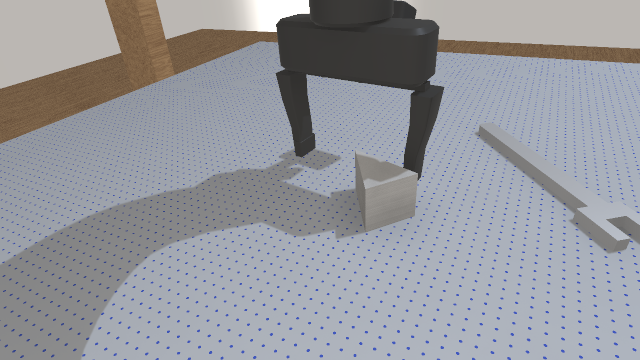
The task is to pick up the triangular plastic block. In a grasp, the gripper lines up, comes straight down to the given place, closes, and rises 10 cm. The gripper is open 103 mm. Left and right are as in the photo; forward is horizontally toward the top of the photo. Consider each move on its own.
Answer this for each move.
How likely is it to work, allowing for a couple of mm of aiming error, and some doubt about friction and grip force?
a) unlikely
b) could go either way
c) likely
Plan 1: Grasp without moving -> a
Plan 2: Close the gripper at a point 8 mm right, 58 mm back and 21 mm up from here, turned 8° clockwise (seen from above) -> a
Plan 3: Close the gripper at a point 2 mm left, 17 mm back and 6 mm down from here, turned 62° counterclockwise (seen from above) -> c
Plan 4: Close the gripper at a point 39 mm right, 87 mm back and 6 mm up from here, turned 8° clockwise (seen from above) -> a
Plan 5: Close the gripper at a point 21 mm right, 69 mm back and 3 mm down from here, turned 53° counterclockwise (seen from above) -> b
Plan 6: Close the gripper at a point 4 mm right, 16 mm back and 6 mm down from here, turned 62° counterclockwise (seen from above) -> c
